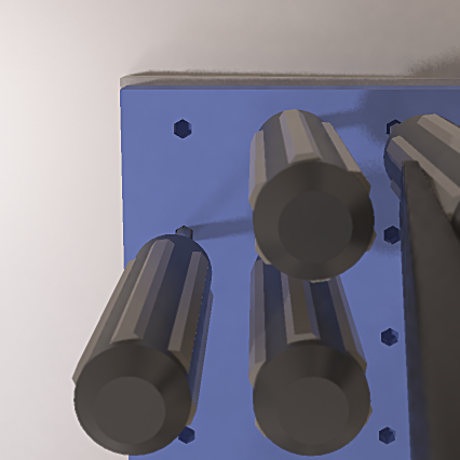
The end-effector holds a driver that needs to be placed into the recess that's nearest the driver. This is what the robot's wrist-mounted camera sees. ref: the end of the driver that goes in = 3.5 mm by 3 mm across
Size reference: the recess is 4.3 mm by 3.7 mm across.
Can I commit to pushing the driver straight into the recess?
Yes. It's lined up and straight, so slide it straight in.
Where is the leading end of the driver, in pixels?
(396, 131)
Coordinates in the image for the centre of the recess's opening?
(395, 129)
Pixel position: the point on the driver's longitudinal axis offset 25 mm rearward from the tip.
(417, 148)
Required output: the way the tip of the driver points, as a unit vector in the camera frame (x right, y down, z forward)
[0.00, -0.17, 0.99]
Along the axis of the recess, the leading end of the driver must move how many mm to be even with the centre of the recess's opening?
Unclear when looking along the axis: probably 0 to 16 mm. A look from the side would settle it.
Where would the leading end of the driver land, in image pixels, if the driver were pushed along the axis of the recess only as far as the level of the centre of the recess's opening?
(394, 129)
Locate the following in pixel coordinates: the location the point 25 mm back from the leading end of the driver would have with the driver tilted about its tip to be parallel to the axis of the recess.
(416, 148)
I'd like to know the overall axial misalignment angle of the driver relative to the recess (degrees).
0
